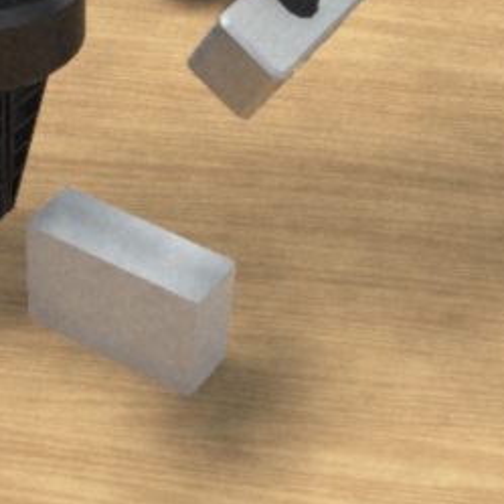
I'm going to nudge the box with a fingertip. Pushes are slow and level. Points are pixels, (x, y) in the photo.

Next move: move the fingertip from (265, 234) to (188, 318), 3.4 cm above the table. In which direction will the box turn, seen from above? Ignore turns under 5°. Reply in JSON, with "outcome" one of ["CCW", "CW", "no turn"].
{"outcome": "CW"}
